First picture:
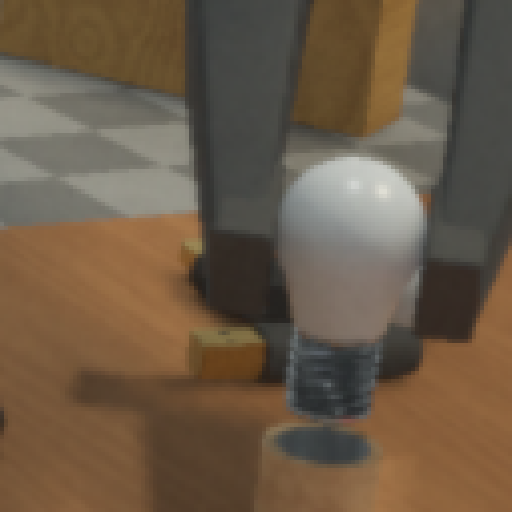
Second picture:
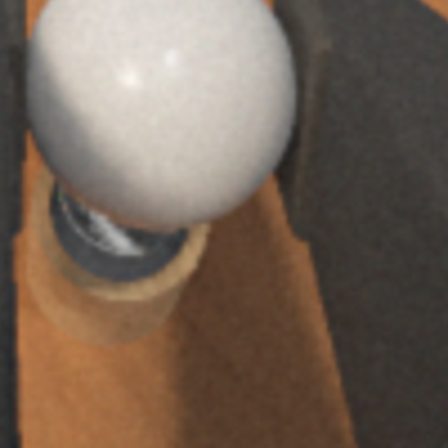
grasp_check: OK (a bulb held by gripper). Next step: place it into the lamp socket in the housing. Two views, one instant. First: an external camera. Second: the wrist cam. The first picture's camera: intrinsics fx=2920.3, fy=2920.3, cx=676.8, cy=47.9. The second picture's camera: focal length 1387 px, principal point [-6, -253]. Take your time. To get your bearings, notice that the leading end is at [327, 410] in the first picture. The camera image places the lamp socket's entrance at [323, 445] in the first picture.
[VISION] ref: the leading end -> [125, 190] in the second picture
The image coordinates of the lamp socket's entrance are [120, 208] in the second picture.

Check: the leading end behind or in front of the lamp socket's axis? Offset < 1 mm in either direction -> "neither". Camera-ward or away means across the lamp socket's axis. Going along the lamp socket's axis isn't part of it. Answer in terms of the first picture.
neither
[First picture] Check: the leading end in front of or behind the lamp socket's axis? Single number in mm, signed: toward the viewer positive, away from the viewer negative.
0.1
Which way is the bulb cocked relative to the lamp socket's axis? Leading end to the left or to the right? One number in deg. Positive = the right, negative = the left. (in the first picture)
0.2
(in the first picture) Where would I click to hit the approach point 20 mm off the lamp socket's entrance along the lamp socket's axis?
[339, 324]
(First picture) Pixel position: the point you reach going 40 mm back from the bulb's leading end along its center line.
[360, 165]
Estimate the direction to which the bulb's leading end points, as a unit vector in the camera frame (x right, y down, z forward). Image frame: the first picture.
[-0.15, 0.96, 0.23]
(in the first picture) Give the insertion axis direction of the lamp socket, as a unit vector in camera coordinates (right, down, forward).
[-0.15, 0.96, 0.22]
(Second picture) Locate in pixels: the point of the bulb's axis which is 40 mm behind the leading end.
[172, 34]
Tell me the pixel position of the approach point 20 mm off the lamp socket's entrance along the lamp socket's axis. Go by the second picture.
[138, 145]
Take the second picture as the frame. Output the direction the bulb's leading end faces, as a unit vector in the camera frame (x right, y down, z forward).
[-0.02, 0.57, 0.82]
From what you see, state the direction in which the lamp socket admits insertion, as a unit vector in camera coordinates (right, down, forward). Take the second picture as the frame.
[-0.01, 0.57, 0.82]
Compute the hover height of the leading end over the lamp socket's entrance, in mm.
5.9 mm
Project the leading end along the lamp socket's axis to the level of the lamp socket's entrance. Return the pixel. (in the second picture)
[120, 207]
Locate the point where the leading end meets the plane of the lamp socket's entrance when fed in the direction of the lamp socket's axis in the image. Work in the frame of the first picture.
[323, 445]
